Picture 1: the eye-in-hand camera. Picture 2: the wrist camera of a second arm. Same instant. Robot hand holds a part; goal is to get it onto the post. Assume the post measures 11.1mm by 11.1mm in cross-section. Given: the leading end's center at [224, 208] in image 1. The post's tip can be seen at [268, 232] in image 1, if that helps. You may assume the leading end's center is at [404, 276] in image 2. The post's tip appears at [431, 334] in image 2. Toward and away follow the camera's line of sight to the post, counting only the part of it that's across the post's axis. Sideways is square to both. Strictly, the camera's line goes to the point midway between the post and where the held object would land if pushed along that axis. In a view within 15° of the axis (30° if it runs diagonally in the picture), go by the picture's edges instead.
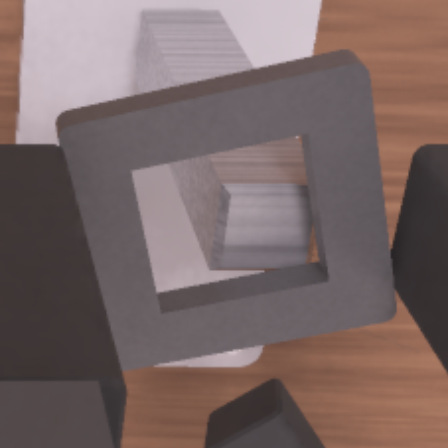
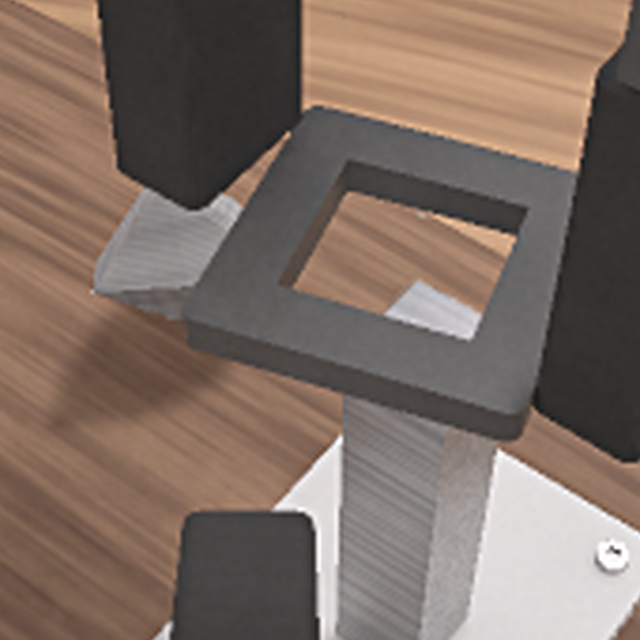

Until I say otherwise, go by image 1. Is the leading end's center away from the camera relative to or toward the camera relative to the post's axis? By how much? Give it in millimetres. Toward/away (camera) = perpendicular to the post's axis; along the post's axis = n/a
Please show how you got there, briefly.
Image 1: leading end at [224, 208], post at [268, 232]
Image 2: leading end at [404, 276], post at [431, 334]
Let g be the gap along the axis, d the offset away from image 1's camera, and s the offset to the right in image 1
s ≈ -3.1 mm
In image 1 it looks -4.2 mm out along the axis: 0.57 g + 0.82 d + 0.02 s = -4.2
In image 2 it looks 5.0 mm out along the axis: 0.65 g - 0.76 d - 0.02 s = 5.0
Solving: g = 0.9 mm, d = -5.7 mm
Answer: Toward, 5.7 mm
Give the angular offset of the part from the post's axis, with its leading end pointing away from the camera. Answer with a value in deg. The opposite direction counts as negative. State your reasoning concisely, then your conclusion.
If it were straight, the part would be seen about 33° from end-on
It's seen about 31° from end-on
Its tail end leans 33 - 31 = 2° toward the camera, so its leading end points away from the camera
Answer: 2
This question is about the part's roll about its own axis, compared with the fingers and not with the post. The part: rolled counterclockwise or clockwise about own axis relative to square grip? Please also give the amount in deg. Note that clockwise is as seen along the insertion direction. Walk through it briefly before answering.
Across its leading end, its midline runs from [81, 237] to [371, 178]
Square in the fingers, that would run from [79, 204] to [370, 211]
So it's rolled about 15° counterclockwise
Answer: Counterclockwise, 15°
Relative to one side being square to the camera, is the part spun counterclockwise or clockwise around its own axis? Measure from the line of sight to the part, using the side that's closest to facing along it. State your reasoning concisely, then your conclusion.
Across its leading end, its midline runs from [81, 237] to [371, 178]
Square to the camera, that would run from [89, 258] to [366, 155]
So it's rolled about 11° clockwise
Answer: Clockwise
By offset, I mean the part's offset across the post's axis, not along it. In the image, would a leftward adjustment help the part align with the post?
No
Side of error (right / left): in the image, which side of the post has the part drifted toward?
Left
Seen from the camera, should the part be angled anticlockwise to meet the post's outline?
No
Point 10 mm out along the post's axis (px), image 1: [294, 284]
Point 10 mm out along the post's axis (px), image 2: [439, 257]
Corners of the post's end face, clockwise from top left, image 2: [418, 280], [503, 327], [445, 392], [359, 342]
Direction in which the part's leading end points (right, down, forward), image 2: [0.02, 0.60, 0.80]
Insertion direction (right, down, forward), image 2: [0.02, 0.56, 0.83]
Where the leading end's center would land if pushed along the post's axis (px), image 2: [404, 283]
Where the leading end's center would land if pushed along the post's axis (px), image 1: [222, 203]
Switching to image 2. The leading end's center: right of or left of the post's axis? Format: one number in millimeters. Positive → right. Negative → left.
-2.8
